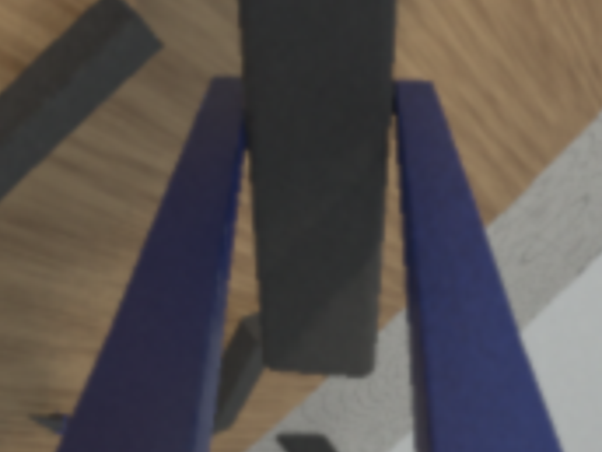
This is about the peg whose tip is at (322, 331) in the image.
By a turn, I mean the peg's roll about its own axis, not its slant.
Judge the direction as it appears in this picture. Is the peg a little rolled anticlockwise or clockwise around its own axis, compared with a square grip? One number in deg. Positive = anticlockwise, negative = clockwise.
-5
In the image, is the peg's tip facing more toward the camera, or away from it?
Away
